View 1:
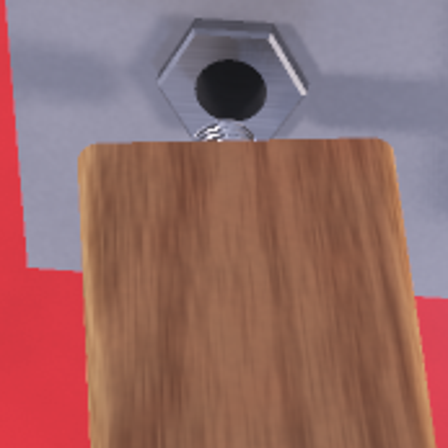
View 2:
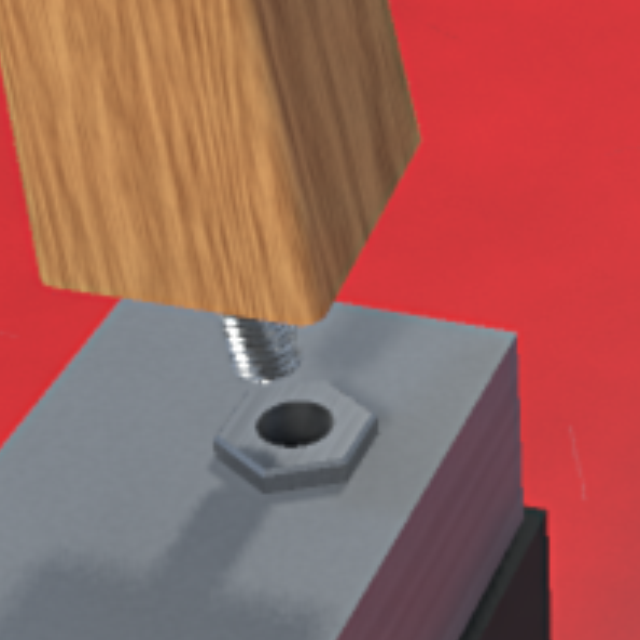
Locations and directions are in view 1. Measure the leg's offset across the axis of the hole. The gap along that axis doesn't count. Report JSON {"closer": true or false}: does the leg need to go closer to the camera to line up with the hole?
{"closer": true}

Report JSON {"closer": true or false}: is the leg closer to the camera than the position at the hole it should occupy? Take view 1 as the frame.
{"closer": false}

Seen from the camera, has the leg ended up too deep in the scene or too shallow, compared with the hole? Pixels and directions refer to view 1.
Too deep

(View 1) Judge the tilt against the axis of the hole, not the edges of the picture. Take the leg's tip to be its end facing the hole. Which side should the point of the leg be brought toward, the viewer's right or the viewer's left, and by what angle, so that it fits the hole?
The viewer's right, 9°

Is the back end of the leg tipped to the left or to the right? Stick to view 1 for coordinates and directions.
right
